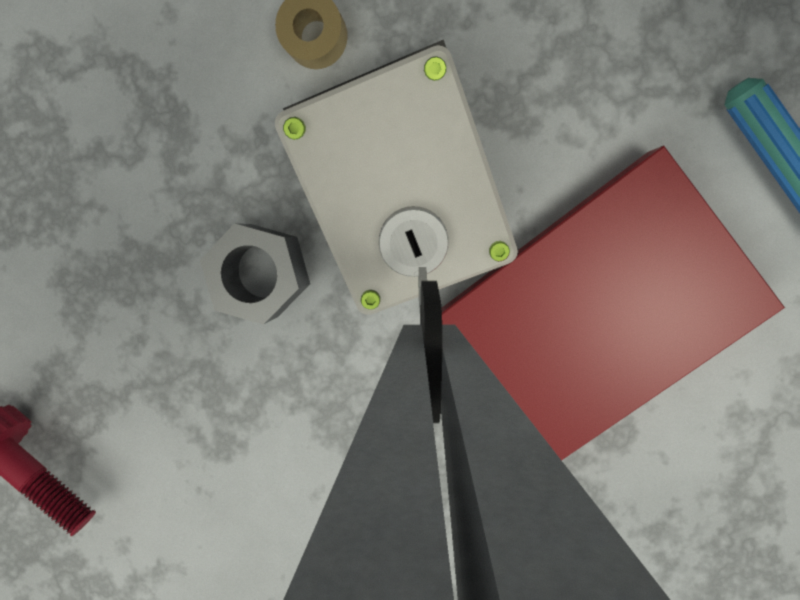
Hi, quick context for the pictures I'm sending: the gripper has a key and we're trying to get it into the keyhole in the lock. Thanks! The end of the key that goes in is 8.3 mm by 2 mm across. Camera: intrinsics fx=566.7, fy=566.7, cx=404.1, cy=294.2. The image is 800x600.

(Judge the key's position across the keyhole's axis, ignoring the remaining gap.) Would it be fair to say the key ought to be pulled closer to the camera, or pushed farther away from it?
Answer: pulled

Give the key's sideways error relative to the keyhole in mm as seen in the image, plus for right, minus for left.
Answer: +1.5 mm

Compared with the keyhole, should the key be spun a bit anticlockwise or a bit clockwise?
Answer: anticlockwise

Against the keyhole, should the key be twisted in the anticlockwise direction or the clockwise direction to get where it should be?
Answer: anticlockwise

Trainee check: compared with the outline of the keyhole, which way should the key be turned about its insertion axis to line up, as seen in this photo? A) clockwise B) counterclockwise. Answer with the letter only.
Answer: B
